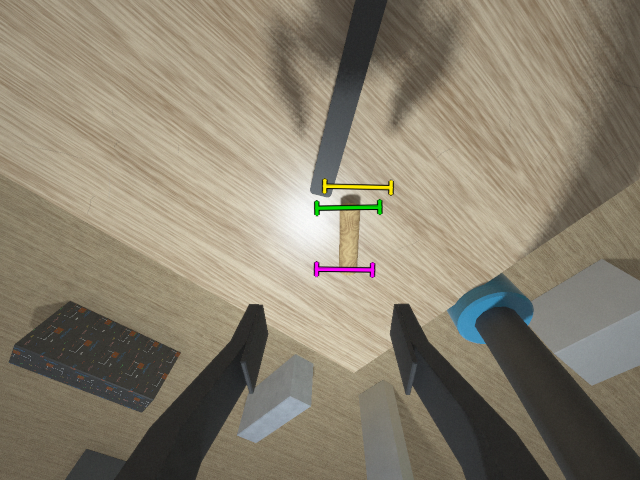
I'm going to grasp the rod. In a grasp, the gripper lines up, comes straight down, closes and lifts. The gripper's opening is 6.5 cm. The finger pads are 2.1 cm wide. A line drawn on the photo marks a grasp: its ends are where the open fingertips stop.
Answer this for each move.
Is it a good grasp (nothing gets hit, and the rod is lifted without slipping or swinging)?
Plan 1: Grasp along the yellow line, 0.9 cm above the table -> No
